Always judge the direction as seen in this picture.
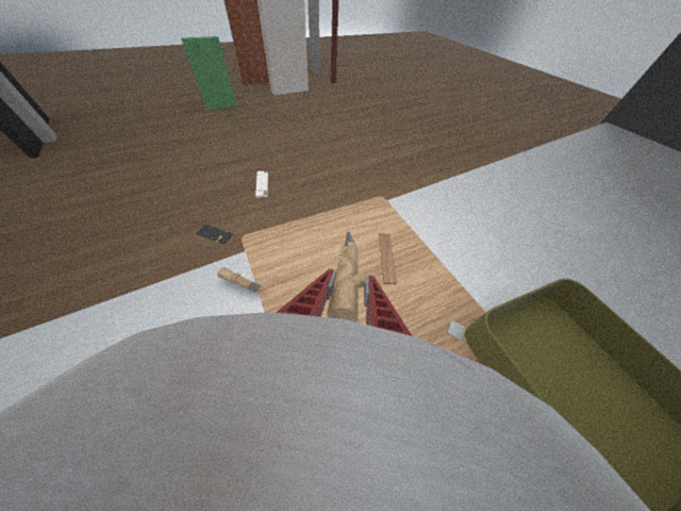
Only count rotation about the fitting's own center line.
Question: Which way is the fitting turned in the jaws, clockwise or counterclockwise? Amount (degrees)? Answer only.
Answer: 27 degrees counterclockwise

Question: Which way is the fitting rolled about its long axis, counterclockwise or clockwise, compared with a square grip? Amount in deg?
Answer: 27 degrees counterclockwise
